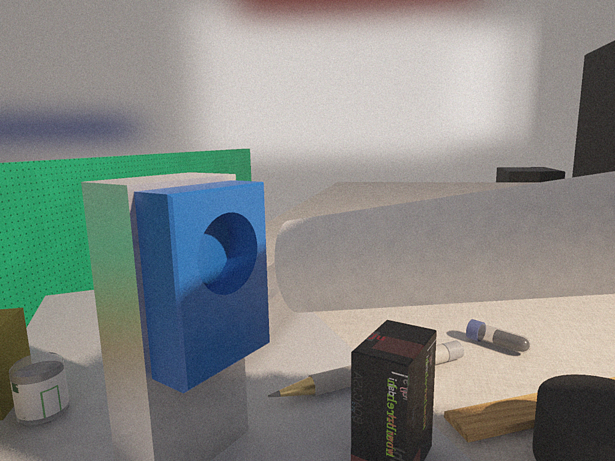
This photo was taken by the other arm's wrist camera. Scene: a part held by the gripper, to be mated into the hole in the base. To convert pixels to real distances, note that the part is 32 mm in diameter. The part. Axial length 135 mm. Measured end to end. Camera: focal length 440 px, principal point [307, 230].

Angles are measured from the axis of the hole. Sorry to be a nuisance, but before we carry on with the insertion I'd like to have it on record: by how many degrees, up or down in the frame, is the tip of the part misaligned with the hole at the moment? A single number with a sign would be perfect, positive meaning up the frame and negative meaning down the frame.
-15°

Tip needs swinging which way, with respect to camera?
Away from the camera.
